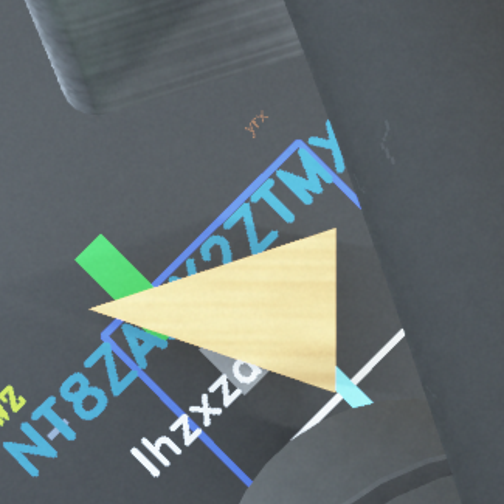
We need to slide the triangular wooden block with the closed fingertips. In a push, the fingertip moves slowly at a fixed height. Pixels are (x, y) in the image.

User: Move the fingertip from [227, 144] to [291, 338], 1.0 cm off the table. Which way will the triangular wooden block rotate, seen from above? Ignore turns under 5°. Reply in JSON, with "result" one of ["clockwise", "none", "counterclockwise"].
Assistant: {"result": "clockwise"}

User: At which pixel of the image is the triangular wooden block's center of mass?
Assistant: [249, 309]

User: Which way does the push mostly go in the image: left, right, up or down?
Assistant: down
